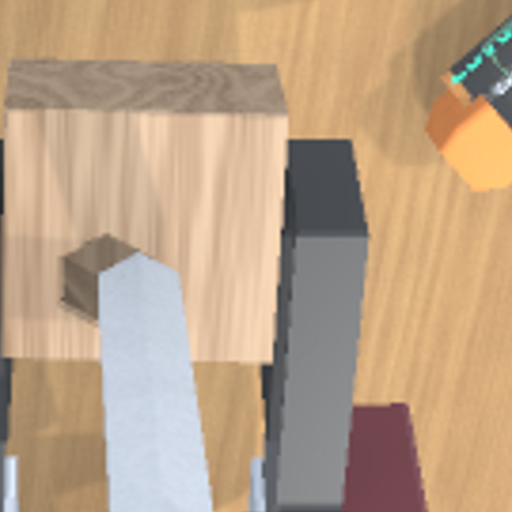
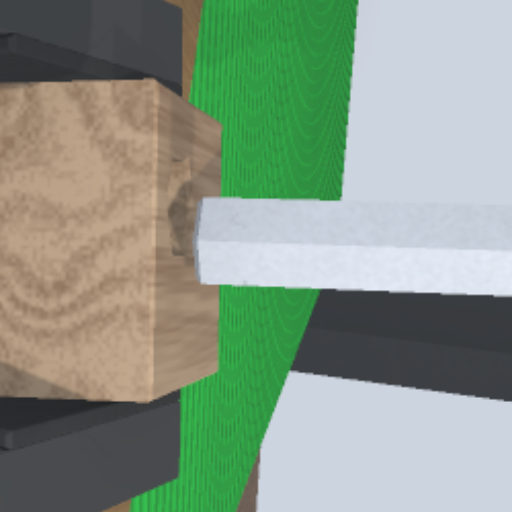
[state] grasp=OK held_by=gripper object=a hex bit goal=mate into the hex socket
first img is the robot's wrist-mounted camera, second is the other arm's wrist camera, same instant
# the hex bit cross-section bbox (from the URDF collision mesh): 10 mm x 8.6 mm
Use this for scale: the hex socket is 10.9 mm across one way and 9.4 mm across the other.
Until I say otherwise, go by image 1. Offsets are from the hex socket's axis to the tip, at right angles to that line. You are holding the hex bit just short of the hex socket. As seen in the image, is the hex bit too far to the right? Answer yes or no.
Yes

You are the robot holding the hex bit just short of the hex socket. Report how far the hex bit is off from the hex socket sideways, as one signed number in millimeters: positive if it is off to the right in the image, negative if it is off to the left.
+4 mm

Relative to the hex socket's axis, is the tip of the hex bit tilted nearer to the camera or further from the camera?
Further

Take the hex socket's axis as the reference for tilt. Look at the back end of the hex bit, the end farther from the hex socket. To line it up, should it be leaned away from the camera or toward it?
Away
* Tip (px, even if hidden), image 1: (138, 292)
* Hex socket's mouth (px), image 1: (104, 282)
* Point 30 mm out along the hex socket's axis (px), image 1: (106, 419)
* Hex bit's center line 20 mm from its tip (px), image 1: (146, 375)
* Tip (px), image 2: (200, 240)
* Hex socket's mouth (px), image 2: (181, 204)
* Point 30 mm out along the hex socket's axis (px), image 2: (481, 206)
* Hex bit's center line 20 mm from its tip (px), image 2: (399, 246)
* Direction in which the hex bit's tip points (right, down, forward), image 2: [-0.99, -0.03, 0.16]
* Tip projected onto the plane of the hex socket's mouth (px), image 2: (180, 239)
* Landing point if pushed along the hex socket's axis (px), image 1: (137, 283)

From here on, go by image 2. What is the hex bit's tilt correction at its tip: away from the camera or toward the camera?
The tip needs 2.0° away from the camera.

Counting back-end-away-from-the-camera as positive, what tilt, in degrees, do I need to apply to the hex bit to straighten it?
-2.0 degrees
